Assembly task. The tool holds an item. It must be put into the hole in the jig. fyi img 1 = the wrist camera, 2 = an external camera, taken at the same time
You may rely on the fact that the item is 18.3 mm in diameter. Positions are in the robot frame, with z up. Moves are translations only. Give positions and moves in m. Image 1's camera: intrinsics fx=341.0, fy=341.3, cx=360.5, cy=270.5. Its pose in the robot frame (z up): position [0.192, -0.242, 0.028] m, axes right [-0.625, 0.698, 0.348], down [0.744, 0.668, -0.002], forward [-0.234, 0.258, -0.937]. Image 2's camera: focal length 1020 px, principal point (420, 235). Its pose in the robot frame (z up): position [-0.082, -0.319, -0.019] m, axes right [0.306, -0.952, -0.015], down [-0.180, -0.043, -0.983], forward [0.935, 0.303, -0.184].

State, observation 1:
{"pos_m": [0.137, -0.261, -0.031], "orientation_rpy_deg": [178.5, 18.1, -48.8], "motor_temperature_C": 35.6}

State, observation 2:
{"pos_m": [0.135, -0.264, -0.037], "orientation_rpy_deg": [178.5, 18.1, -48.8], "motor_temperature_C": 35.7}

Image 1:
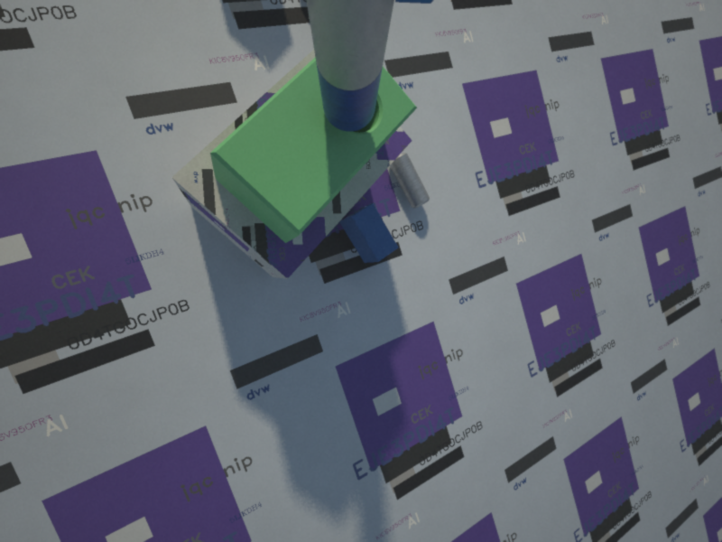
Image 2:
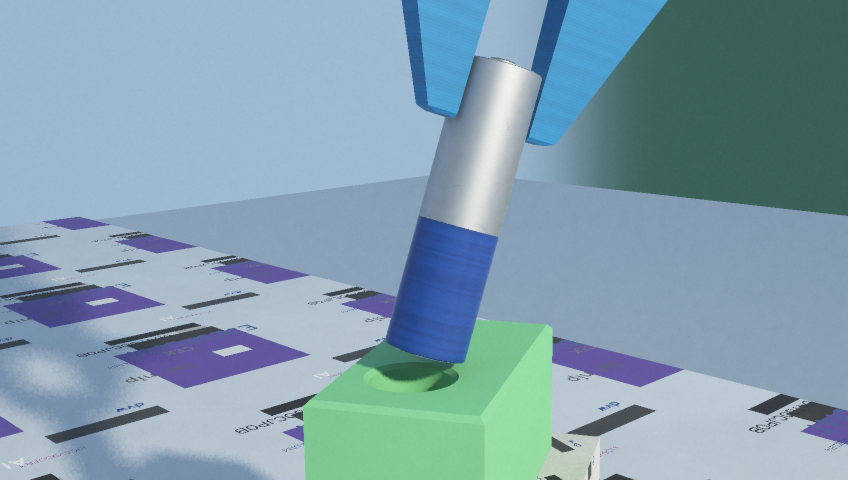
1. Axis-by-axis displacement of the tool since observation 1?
[-0.002, -0.003, -0.006]
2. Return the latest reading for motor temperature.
35.7 C
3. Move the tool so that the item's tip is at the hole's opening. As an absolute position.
[0.130, -0.262, -0.041]
